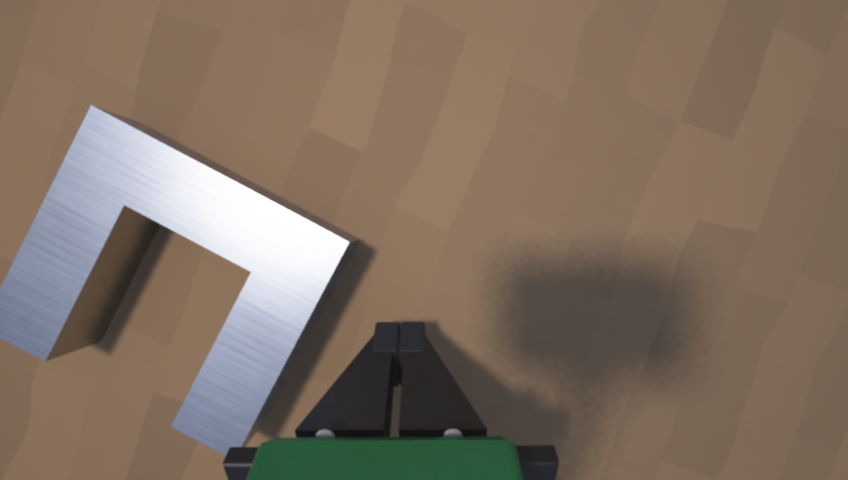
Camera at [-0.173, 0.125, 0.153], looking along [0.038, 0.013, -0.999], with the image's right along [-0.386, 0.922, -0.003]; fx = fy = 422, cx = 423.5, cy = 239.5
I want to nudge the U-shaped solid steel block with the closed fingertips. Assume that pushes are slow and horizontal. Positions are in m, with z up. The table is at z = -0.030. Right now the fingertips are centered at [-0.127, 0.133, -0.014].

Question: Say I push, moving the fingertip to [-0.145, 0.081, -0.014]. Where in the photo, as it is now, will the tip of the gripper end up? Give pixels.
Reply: [295, 246]

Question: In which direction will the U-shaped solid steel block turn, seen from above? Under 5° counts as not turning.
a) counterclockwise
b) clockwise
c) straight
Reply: a

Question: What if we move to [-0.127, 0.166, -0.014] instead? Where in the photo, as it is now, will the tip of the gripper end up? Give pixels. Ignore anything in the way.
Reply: [475, 369]

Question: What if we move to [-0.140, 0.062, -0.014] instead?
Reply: [248, 238]
